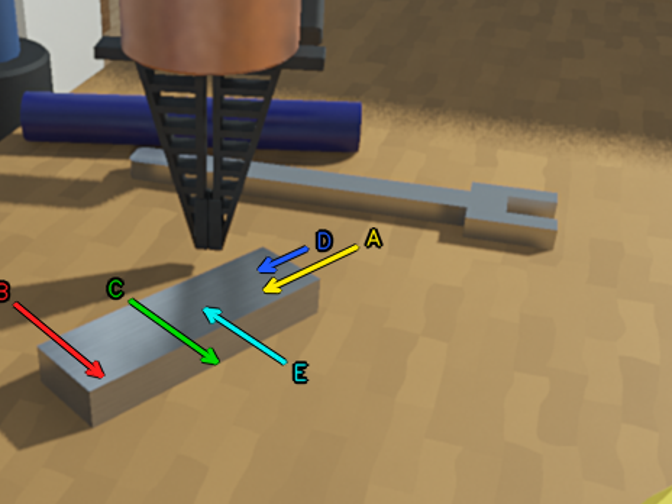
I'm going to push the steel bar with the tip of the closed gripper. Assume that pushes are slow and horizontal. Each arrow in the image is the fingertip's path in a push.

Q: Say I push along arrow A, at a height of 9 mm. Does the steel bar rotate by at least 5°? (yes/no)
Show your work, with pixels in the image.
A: The push goes from (356, 247) to (266, 290).
In the image, it goes mostly left.
The center of mass is at (186, 328).
The push's line passes through the center of mass.
Pushing left, through the center of mass, slides it with almost no turn.
Answer: no
